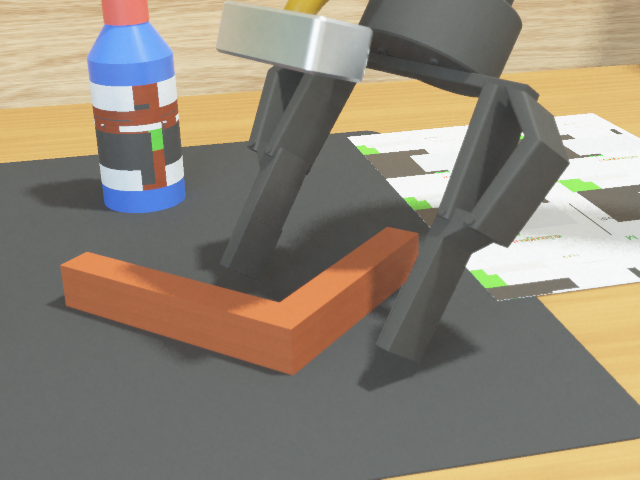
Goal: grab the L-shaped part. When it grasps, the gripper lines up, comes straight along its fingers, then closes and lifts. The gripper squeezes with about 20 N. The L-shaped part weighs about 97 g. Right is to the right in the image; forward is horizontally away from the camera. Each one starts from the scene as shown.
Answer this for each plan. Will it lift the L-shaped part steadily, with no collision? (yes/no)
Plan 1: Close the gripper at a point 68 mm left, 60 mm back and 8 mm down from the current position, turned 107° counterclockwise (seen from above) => no
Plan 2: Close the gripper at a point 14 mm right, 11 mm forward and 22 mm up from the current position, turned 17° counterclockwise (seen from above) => no
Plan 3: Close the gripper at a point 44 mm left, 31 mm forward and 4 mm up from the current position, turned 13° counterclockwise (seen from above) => no
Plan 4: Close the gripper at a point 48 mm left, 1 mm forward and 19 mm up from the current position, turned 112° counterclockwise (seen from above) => no
